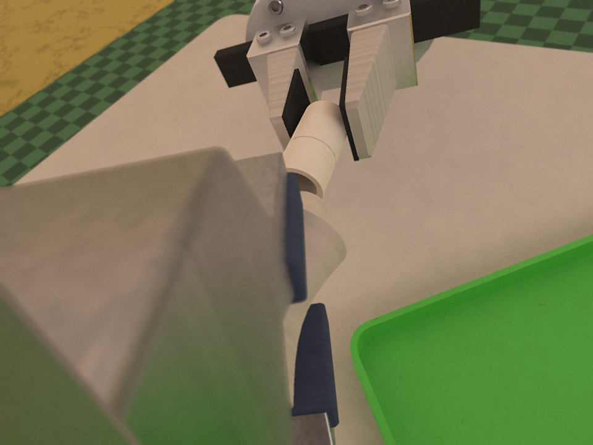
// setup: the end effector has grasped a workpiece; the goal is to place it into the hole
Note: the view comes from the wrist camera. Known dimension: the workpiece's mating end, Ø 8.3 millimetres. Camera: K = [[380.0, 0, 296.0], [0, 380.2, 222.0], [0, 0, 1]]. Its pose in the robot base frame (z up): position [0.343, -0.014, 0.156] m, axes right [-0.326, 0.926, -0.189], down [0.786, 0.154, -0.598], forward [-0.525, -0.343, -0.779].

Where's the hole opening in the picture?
(296, 187)
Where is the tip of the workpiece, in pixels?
(308, 203)
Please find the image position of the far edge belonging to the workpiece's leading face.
(304, 213)
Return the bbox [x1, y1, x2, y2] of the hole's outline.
[277, 172, 316, 201]
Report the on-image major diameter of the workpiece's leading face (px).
37 px
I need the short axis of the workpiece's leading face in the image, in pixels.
21 px
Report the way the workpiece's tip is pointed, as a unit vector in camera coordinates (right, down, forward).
[0.36, -0.77, 0.52]
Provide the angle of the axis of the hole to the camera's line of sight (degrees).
53 deg
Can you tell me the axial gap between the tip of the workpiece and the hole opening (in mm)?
4.9 mm
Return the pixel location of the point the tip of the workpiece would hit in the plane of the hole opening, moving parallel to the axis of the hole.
(315, 187)
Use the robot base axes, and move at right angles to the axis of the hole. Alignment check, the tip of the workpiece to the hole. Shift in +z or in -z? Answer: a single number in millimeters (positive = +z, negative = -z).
-1.1
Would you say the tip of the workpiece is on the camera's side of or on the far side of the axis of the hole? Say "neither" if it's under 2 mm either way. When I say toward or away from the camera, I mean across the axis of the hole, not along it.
Camera's side
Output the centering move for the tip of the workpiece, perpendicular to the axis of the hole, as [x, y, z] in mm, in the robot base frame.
[0.0, -4.7, -1.1]
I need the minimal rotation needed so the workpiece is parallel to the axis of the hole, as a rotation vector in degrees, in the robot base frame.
[0, 0, 2]
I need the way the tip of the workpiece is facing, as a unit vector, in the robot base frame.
[-1.00, 0.03, -0.01]
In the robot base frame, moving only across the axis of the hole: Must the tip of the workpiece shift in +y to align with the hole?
No
